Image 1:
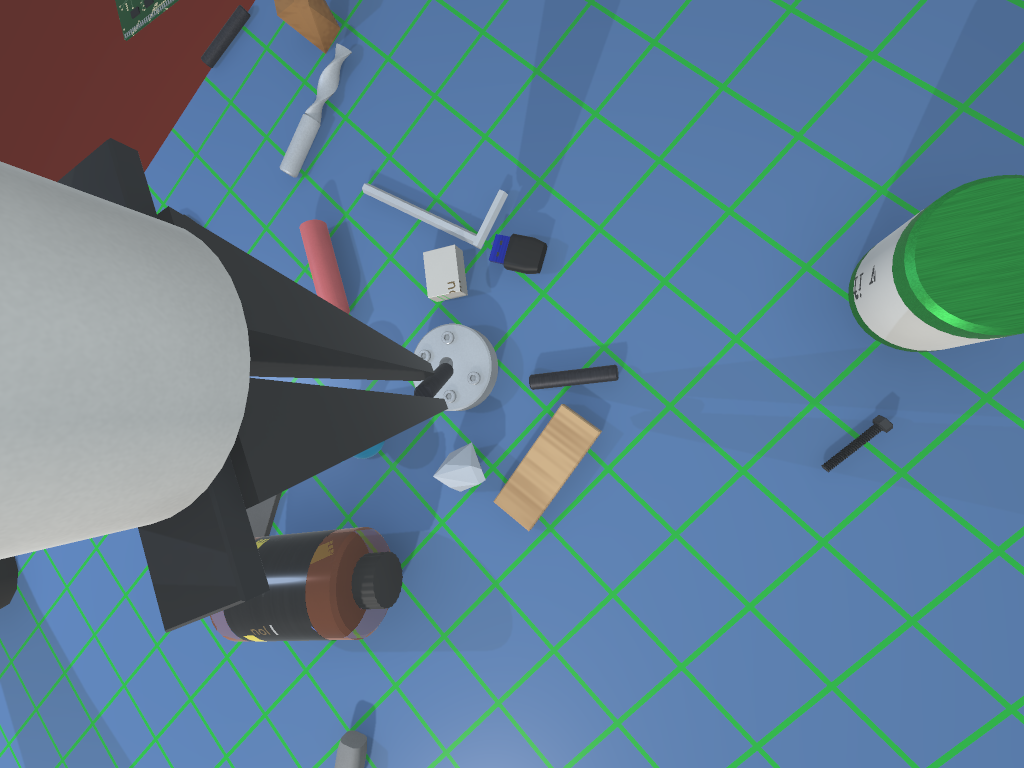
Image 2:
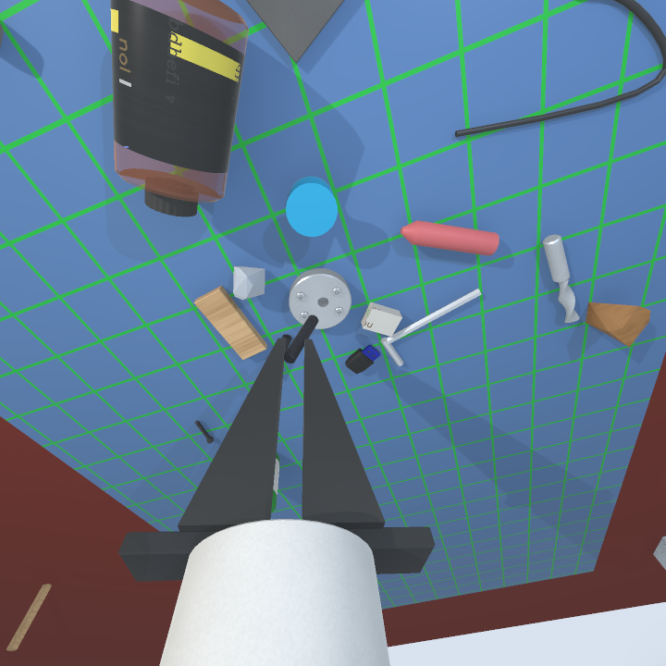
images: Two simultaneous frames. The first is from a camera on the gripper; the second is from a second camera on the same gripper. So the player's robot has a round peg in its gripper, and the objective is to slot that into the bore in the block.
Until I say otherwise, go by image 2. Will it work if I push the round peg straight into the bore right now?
Not yet. Tilt the round peg's rear end 21° right and 3° toward the camera, pivoting on its tip. Shift the round peg 7 mm right and 4 mm toward the camera. Then guide it straight in.
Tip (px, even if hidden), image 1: (445, 370)
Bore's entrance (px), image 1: (446, 364)
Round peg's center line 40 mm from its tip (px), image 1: (425, 392)
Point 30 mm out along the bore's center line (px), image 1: (417, 359)
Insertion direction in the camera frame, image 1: [0.30, 0.04, 0.95]
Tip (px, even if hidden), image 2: (313, 319)
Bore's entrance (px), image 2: (323, 302)
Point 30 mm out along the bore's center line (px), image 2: (325, 324)
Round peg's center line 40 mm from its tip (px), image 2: (290, 355)
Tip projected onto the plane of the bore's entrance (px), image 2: (313, 307)
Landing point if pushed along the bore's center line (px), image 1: (459, 372)
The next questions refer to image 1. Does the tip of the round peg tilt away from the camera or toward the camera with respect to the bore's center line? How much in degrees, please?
Away, 16°
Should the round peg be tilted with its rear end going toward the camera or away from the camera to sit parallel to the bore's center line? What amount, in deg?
Away, 16°
